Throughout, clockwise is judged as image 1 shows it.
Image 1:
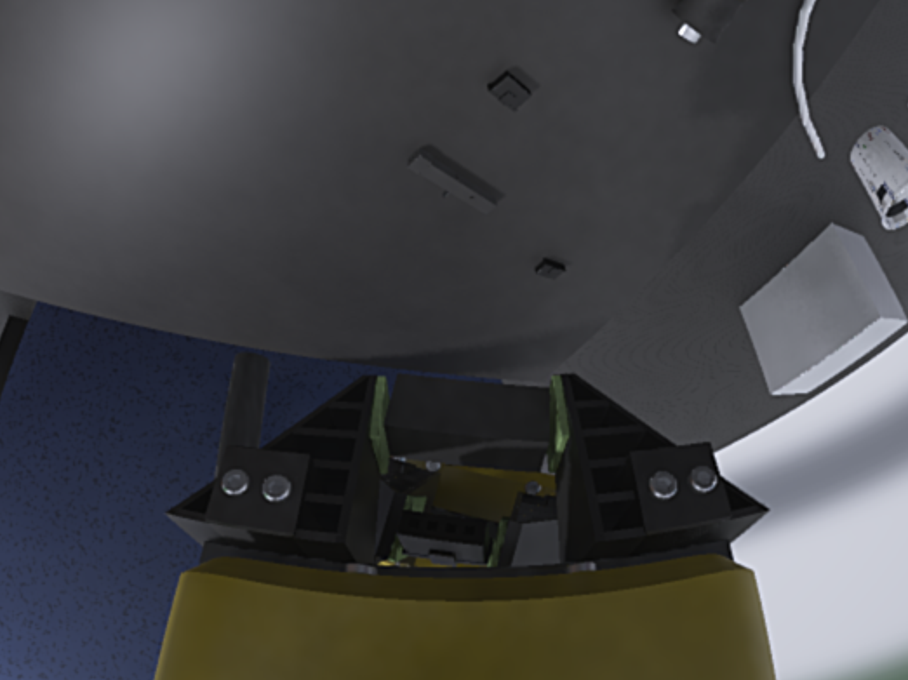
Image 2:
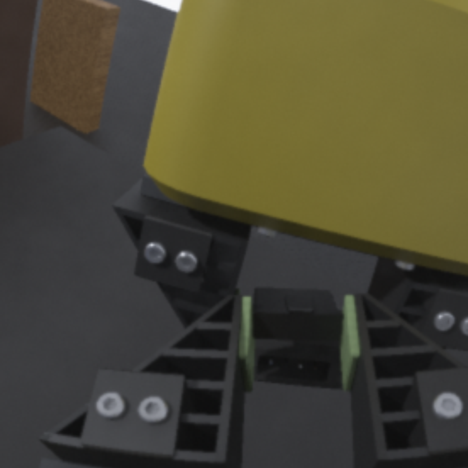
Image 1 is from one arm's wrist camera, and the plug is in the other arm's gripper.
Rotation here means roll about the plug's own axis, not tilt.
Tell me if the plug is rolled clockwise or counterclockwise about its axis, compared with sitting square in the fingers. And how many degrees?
6° counterclockwise
